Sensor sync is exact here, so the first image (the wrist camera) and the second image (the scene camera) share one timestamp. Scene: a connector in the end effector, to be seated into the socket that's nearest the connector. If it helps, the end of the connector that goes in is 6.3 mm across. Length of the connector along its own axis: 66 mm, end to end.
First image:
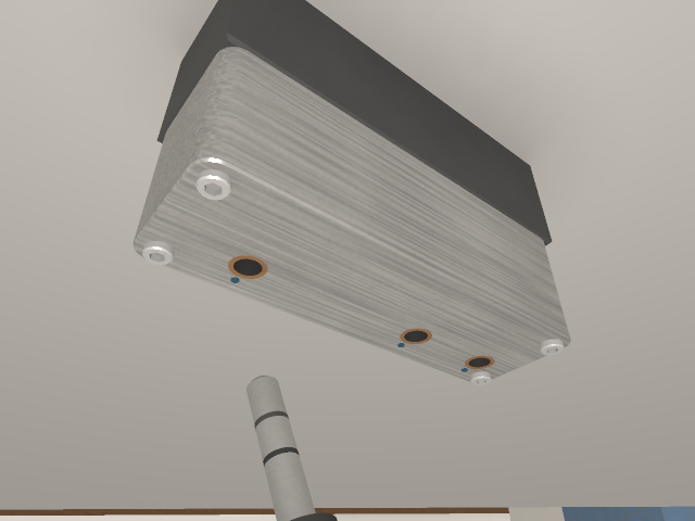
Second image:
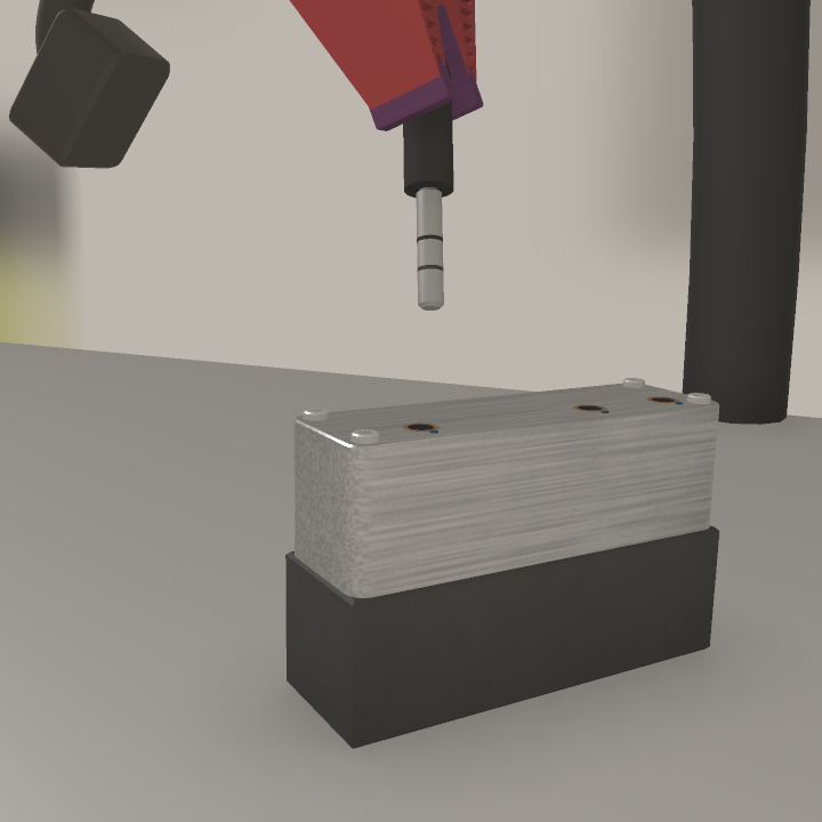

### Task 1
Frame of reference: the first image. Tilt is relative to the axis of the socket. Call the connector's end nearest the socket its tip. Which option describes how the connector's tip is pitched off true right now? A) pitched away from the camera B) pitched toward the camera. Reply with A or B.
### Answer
A
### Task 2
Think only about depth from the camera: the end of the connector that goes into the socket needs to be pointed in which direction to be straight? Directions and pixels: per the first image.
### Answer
Toward the camera
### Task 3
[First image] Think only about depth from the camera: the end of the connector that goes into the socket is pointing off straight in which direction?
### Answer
Away from the camera
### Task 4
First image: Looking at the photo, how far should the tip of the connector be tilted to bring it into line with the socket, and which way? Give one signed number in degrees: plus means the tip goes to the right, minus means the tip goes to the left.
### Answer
16°
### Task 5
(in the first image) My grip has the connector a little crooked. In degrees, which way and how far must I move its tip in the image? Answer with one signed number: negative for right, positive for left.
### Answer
-16°
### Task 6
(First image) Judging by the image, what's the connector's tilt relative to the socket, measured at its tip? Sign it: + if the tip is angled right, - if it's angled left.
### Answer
-16°
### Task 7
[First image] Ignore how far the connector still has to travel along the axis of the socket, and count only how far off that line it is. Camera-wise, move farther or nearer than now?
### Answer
Farther
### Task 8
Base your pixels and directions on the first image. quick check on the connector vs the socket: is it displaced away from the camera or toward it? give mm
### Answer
toward the camera, 1.3 mm
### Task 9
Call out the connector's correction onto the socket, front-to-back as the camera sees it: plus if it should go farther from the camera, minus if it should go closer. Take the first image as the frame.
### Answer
+1.3 mm
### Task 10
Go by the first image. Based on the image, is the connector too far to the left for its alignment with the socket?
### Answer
No
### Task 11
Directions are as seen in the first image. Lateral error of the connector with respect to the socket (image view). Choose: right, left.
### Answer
Right
